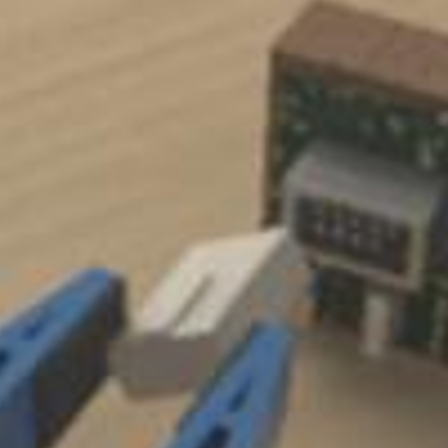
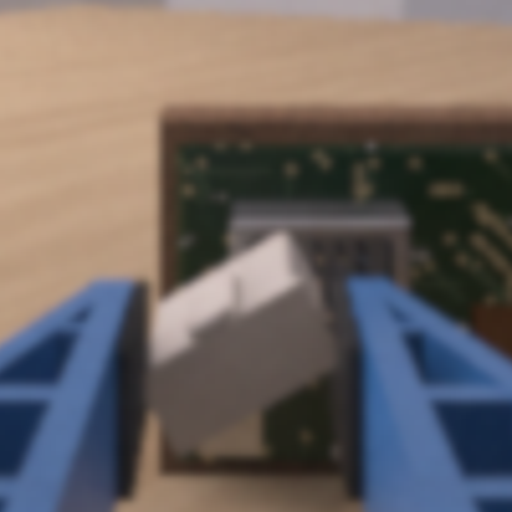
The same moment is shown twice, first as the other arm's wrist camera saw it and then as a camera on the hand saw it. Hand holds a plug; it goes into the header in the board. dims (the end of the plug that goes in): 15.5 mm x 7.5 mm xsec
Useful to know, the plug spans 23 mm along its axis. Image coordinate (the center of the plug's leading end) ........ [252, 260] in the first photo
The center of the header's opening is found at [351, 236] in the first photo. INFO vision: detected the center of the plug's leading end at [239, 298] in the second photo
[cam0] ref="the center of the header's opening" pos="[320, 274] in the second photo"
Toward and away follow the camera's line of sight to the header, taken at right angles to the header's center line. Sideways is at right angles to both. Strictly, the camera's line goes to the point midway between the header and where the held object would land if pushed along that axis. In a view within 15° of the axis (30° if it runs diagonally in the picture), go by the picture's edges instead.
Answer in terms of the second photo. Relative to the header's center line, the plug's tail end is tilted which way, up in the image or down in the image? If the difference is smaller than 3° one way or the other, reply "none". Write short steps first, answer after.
Leading end at [239, 298]
20 mm back along its center line: [239, 358]
If it were straight, that would be at [239, 358]
The difference has a component of 0.0 px up in the image
At about 11.2 px/mm, that's 0.0 / 11.2 = 0.0 mm
Its tail end leans asin(0.0 / 20) = 0° that way
Final answer: none
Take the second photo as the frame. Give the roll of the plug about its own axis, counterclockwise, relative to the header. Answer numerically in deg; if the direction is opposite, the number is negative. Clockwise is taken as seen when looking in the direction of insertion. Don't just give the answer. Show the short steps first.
Across its leading end, its midline runs from [174, 337] to [305, 260]
Matched to the header, that would run from [164, 298] to [315, 298]
So it's rolled about 30° counterclockwise
Final answer: 30
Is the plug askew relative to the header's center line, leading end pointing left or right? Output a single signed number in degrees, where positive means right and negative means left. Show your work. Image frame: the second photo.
Leading end at [239, 298]
20 mm back along its center line: [239, 358]
If it were straight, that would be at [239, 358]
The difference has a component of 0.0 px left
At about 11.2 px/mm, that's 0.0 / 11.2 = 0.0 mm
Its tail end leans asin(0.0 / 20) = 0° that way
Final answer: 0
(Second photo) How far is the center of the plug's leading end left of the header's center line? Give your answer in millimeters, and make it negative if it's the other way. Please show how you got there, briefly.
Leading end at [239, 298], header at [320, 274]
Gap along the axis ≈ 10.5 mm
Pushed straight in, it lands at [239, 273]
Its miss has a component of 80.8 px left
Scale that way ≈ 9.15 px/mm
Offset = 80.8 / 9.15 = 8.8 mm
Final answer: 8.8
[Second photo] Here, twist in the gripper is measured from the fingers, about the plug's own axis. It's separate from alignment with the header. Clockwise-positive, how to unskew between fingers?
+30°
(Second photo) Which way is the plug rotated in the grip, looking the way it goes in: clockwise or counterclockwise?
counterclockwise
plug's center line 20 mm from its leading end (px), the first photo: [179, 353]
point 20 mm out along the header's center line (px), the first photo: [284, 326]
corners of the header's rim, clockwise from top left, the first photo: [294, 192], [413, 228], [407, 280], [291, 244]
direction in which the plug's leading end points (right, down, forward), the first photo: [0.46, -0.63, 0.62]
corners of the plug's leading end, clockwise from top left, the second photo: [156, 305], [286, 228], [323, 292], [193, 368]
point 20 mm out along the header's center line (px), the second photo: [331, 326]
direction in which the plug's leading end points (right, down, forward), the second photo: [0.00, 0.00, 1.00]
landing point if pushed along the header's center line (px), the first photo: [288, 216]
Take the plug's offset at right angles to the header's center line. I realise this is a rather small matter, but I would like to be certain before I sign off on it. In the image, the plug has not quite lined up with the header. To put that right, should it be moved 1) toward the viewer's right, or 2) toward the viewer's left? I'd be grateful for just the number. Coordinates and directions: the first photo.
1
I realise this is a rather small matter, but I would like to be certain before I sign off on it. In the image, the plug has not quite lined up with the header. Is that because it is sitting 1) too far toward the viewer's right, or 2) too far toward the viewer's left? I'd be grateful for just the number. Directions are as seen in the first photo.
2
